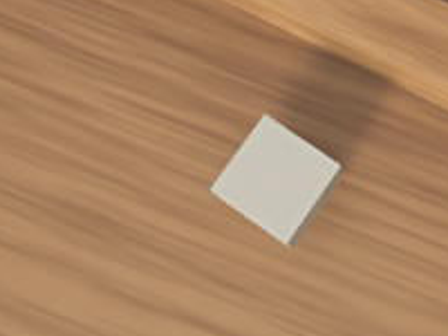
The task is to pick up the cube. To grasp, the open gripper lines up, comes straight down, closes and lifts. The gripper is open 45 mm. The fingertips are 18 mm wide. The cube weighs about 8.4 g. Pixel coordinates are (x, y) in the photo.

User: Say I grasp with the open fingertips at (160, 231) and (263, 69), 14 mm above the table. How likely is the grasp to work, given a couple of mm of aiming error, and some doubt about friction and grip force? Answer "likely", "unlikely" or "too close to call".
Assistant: too close to call
